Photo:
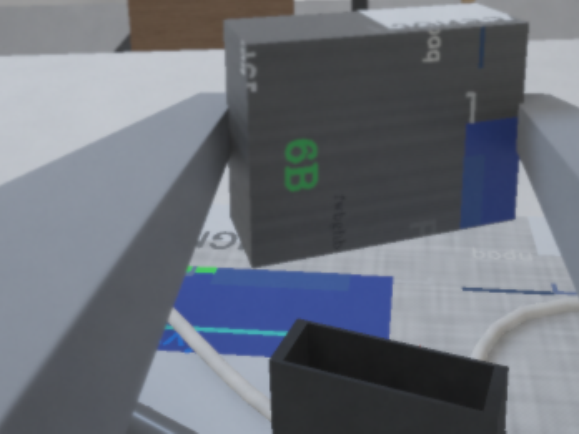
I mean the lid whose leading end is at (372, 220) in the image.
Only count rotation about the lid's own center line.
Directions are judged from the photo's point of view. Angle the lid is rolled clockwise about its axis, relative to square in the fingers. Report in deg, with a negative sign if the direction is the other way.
-21
